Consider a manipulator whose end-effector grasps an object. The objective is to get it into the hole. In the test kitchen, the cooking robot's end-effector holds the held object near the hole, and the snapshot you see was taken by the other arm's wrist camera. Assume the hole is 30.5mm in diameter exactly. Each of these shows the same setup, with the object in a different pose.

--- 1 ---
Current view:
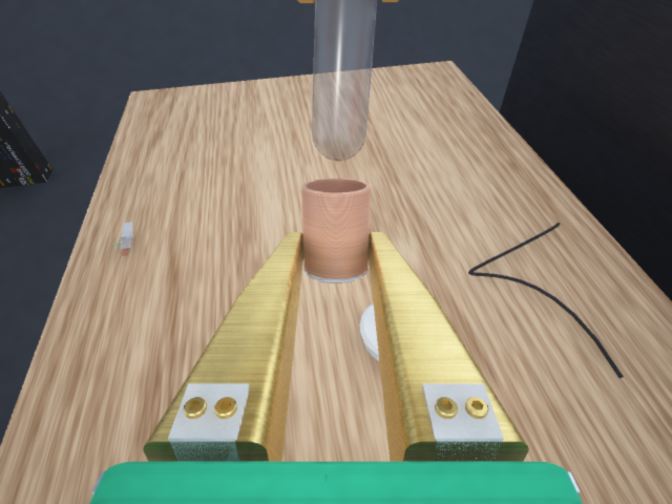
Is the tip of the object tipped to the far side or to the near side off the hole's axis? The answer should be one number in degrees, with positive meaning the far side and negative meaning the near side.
1
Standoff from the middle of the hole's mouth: 10.7 mm

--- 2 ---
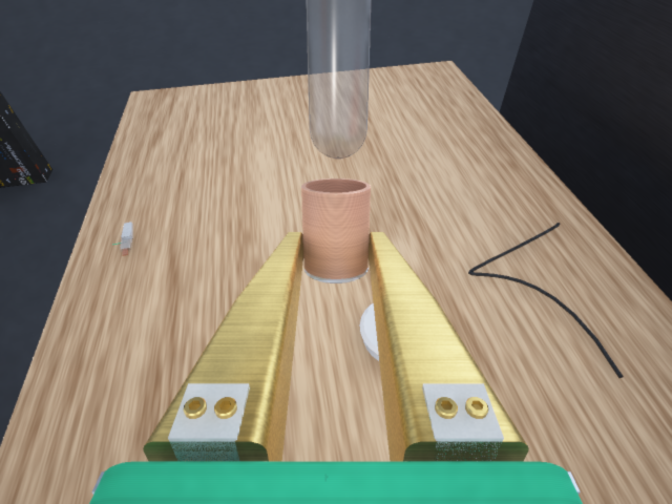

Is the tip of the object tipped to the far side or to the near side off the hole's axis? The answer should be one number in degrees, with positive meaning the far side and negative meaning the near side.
0
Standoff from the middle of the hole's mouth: 13.6 mm

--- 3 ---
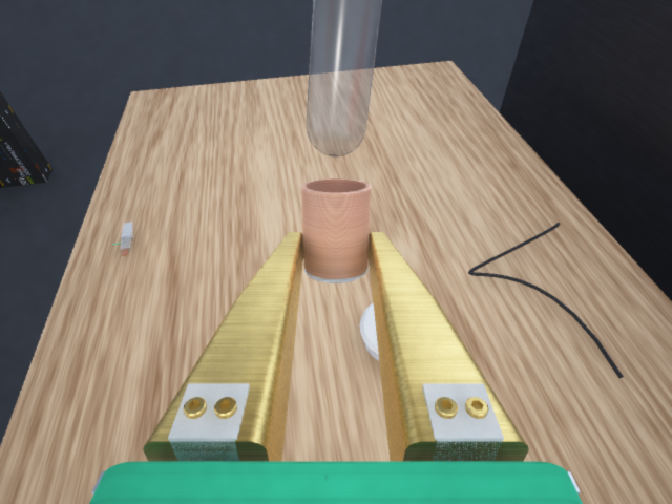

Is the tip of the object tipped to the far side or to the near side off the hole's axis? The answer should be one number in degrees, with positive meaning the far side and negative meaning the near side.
2
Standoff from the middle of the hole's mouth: 15.7 mm

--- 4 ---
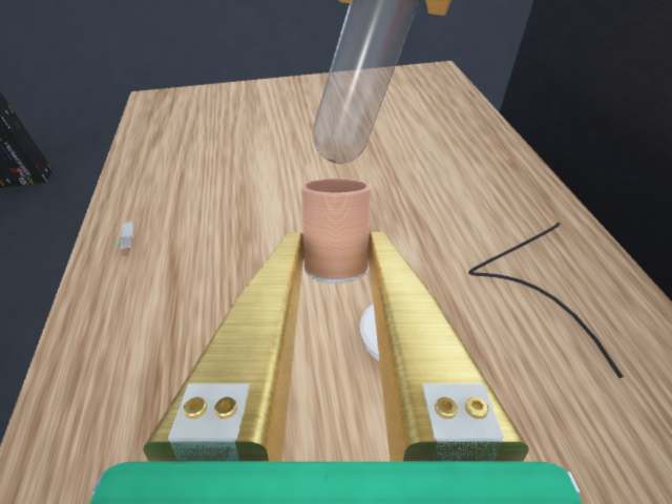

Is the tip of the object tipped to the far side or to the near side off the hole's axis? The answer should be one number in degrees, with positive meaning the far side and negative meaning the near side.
4
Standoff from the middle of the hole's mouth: 11.2 mm

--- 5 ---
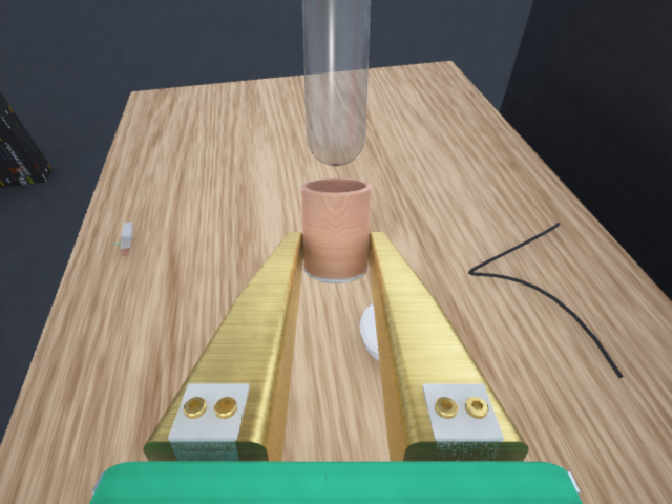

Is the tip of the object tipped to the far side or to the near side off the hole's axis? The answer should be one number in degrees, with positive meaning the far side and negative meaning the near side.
2
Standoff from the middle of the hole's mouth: 11.3 mm

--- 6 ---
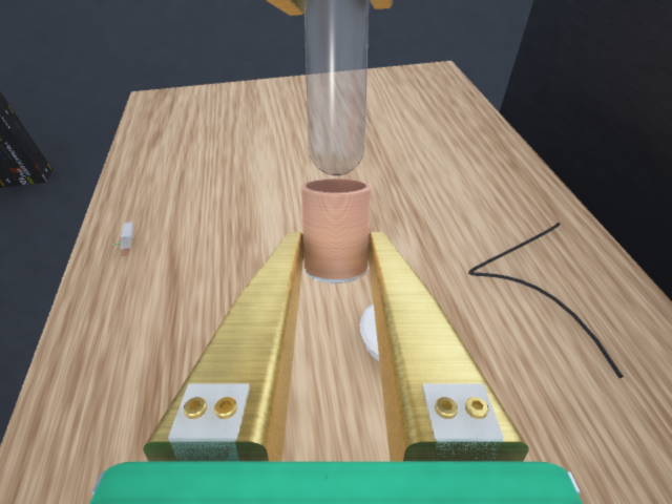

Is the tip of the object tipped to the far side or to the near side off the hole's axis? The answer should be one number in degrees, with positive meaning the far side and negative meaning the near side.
0
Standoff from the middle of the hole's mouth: 5.3 mm

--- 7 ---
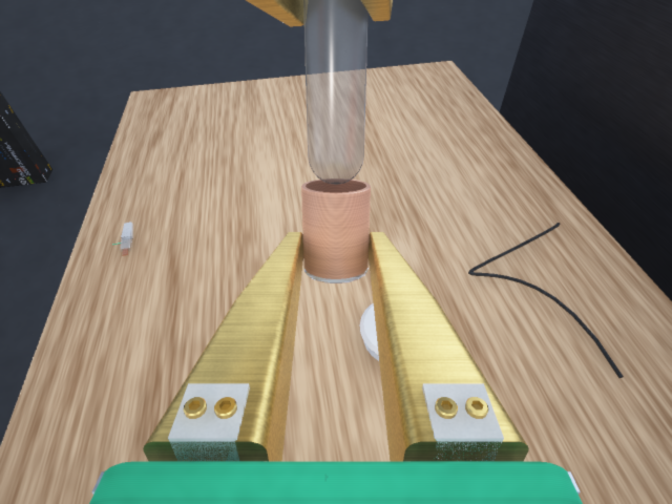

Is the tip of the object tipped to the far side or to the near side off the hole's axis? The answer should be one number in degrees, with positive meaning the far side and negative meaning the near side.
0
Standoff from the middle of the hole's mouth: 1.0 mm
